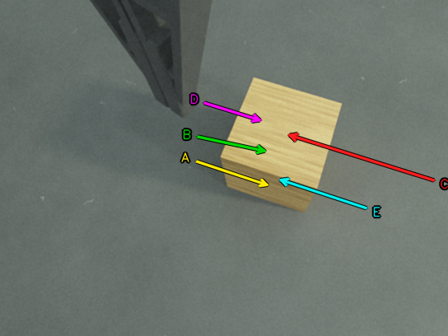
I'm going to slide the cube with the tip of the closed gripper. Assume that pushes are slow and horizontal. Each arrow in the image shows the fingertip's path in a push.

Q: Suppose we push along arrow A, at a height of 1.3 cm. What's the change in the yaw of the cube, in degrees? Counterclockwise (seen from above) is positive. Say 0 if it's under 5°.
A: 48
